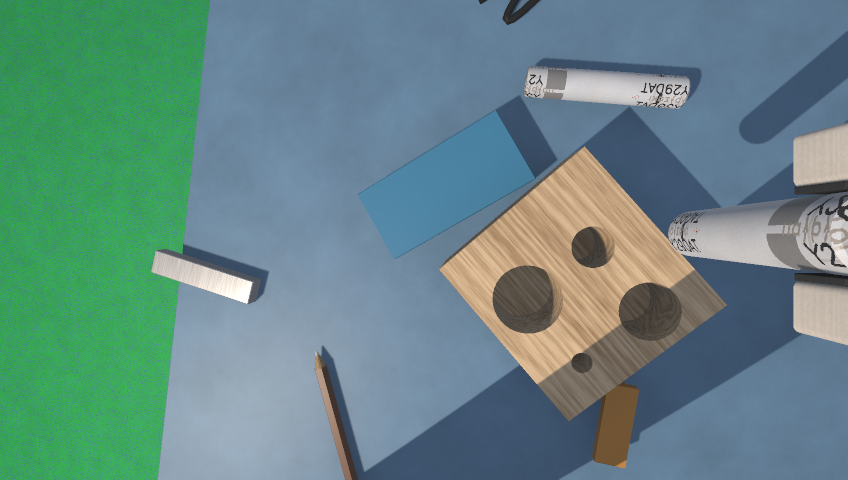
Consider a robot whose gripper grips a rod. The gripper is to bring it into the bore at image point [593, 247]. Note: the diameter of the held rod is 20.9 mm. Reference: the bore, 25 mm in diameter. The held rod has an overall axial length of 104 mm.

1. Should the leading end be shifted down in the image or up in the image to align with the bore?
down

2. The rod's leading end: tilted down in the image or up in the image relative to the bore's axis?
down

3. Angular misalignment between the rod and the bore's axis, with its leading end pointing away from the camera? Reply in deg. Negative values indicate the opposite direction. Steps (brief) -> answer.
If it were straight, the rod would be seen about 25° from end-on
It's seen about 21° from end-on
Its tail end leans 25 - 21 = 4° closer to the camera, so its leading end points farther from the camera
Answer: 4

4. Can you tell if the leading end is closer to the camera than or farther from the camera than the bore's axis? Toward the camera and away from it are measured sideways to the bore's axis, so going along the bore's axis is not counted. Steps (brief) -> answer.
Leading end at [691, 233], bore at [593, 247]
Gap along the axis ≈ 50.3 mm
Pushed straight in, it lands at [648, 229]
Its miss has a component of 50.8 px farther from the camera
Scale that way ≈ 1.78 px/mm
Offset = 50.8 / 1.78 = 28.5 mm
Answer: farther
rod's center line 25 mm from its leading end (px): [717, 233]
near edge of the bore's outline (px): [571, 243]
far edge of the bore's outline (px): [614, 251]
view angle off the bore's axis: 15 degrees
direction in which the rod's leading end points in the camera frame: [0.22, 0.00, 0.98]
